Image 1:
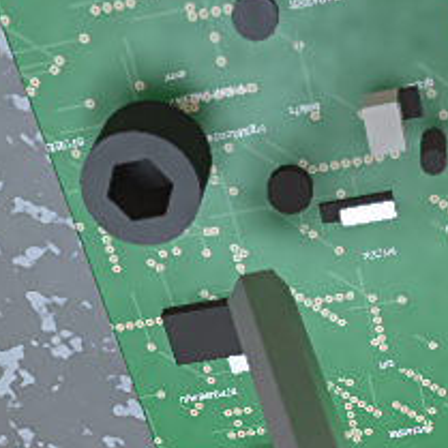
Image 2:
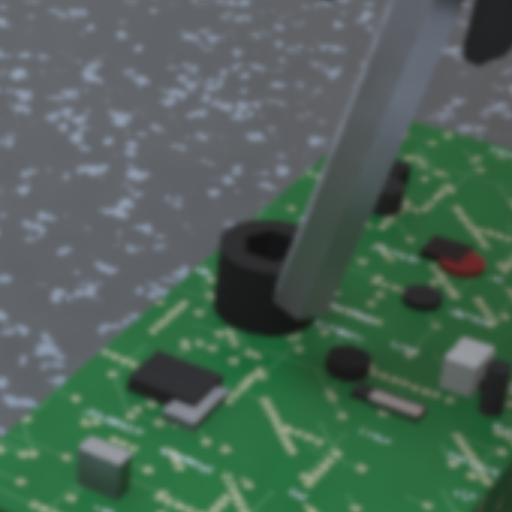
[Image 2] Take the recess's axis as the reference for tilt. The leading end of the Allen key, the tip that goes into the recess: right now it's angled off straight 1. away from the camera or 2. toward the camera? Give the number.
1
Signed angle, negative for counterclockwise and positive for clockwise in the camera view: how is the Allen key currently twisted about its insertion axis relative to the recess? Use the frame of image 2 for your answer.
8°
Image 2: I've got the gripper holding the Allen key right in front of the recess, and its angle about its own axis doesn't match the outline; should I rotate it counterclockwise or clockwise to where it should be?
Rotate it 8° counterclockwise.
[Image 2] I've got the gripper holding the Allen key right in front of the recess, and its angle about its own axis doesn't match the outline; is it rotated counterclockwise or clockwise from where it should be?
It's rotated 8° clockwise from where it should be.
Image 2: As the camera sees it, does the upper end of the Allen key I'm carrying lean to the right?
Yes
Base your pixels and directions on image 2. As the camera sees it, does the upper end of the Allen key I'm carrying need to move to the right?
No
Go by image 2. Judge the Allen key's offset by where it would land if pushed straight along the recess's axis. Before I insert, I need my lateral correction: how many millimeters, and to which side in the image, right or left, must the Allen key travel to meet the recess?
4.7 mm, left
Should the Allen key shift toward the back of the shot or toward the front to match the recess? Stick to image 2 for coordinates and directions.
Toward the back
